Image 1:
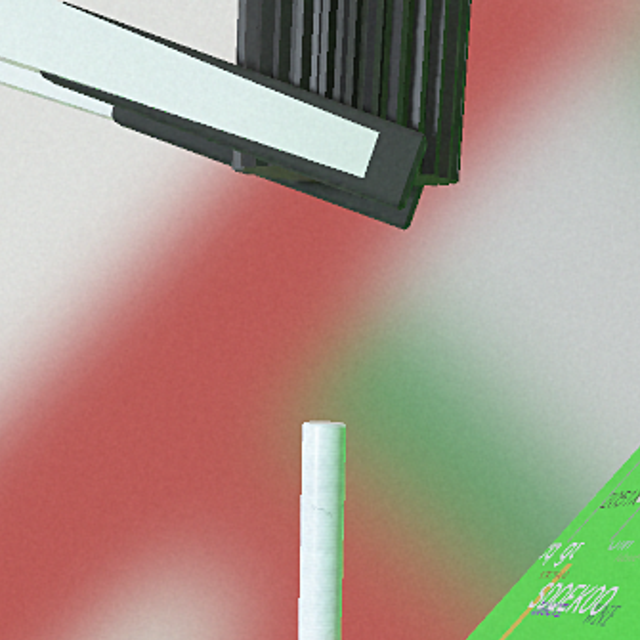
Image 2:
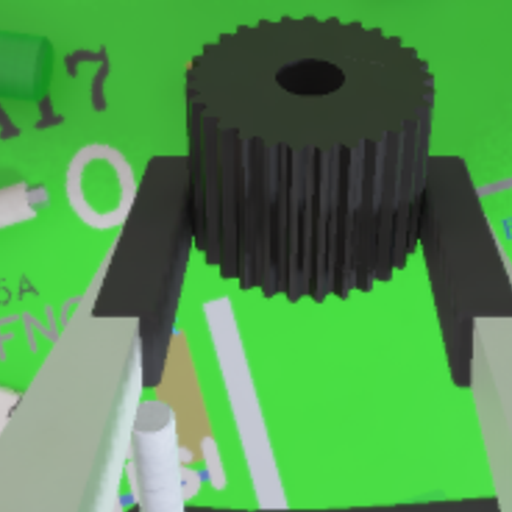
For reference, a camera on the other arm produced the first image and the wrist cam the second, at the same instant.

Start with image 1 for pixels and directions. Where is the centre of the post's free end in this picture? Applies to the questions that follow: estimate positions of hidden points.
[324, 422]
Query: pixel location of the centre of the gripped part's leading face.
[345, 176]
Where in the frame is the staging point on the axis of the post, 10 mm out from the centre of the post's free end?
[326, 341]
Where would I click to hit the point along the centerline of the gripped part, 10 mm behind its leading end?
[350, 77]
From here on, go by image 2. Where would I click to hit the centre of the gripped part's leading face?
[305, 222]
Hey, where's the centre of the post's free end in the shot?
[150, 416]
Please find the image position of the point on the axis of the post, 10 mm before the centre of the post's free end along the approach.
[143, 358]
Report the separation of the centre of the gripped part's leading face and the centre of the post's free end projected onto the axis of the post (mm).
27.8
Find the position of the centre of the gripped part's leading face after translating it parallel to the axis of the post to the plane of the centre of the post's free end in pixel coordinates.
[305, 395]
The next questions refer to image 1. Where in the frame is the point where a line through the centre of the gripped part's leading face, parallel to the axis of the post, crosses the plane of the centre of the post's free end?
[339, 436]
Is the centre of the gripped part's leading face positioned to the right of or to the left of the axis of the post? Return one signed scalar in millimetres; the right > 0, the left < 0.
1.8
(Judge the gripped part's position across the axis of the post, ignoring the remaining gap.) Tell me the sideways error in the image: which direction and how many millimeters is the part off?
Right, 1.8 mm
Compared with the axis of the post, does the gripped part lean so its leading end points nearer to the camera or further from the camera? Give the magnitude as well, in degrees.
1° further
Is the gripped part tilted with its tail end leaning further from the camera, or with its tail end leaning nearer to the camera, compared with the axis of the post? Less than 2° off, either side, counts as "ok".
ok
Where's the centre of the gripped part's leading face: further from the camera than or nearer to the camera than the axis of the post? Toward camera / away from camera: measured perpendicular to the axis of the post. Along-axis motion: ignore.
nearer
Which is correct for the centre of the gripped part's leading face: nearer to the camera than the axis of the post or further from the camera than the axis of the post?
nearer
